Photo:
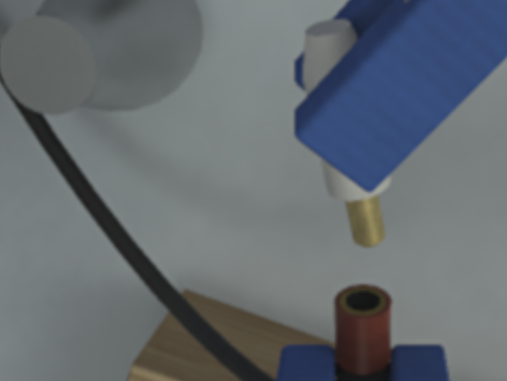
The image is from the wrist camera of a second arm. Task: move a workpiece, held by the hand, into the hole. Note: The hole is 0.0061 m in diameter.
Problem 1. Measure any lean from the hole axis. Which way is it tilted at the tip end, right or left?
right

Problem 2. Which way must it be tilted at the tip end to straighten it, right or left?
left

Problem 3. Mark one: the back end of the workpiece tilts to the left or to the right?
left

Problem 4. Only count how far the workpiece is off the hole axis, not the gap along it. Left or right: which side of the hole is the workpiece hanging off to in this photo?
right

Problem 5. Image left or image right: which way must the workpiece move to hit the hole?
Image left

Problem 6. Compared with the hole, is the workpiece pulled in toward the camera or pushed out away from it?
Pushed out
